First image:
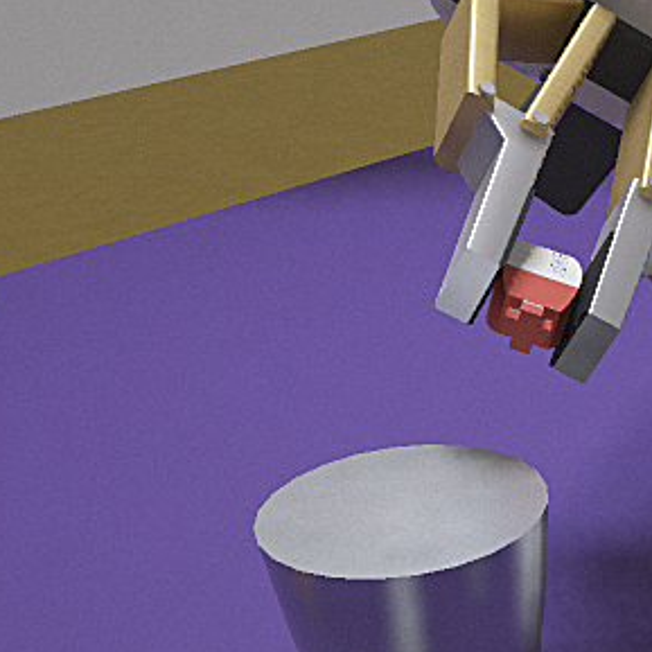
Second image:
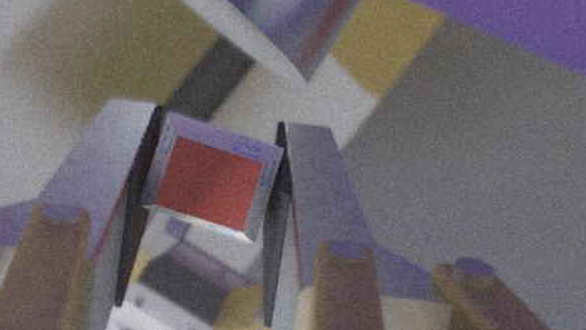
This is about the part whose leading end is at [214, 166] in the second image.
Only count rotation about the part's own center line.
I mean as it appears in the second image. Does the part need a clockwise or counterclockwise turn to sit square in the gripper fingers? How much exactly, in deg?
10 degrees counterclockwise
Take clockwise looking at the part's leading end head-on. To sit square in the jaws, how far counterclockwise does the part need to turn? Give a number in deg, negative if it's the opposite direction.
-10
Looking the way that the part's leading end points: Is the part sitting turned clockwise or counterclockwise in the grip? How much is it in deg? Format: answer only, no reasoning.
10 degrees clockwise
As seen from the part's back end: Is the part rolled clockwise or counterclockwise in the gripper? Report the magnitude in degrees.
10 degrees clockwise
